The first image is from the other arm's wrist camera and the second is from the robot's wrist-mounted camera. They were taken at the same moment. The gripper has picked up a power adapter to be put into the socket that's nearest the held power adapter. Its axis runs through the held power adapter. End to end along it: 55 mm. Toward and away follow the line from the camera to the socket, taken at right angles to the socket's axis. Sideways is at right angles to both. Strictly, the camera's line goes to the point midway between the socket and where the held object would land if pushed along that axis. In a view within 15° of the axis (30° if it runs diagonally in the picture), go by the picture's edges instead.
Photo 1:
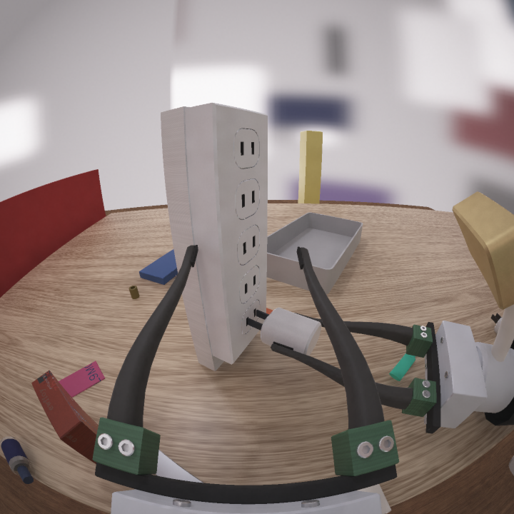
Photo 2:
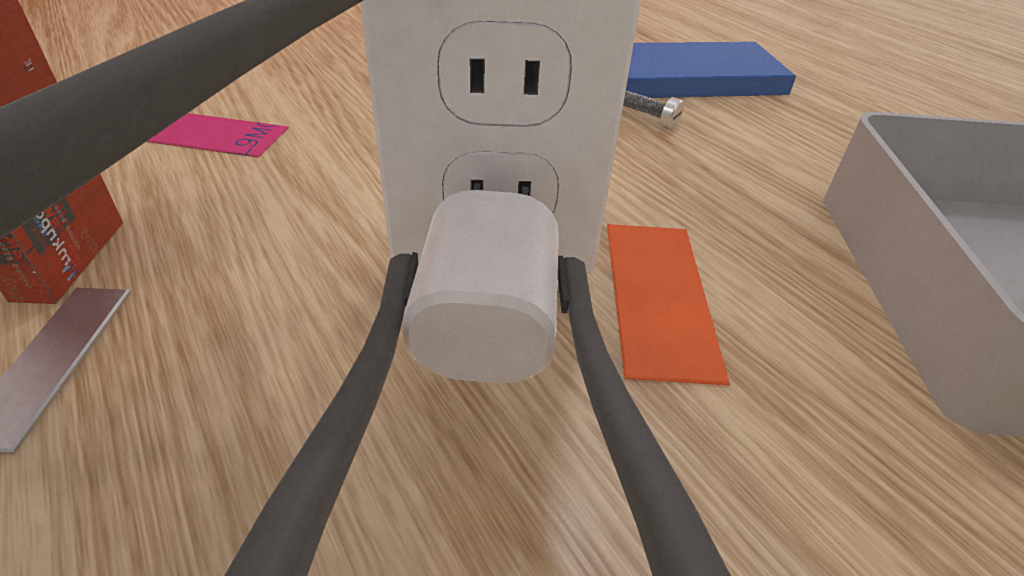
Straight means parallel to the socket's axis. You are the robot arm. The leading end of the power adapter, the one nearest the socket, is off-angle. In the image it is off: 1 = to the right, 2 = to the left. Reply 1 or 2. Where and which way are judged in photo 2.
1

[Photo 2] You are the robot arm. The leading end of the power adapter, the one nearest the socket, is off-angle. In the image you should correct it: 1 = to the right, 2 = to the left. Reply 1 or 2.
2
